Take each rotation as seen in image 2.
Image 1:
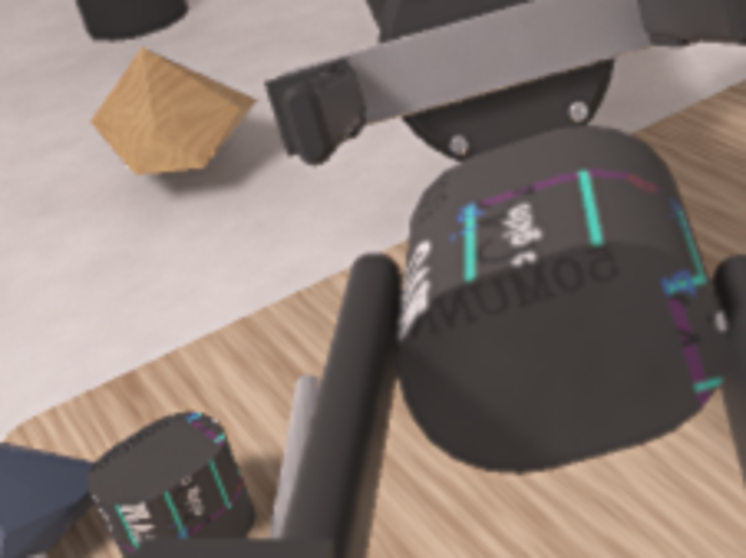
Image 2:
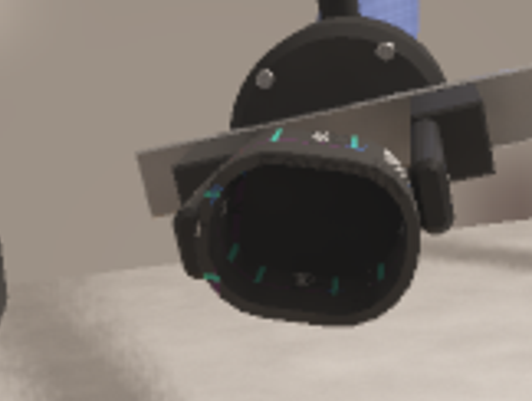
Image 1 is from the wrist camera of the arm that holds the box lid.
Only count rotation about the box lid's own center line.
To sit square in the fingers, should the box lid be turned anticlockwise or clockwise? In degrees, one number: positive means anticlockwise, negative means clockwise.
19
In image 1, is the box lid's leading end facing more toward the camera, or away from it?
away
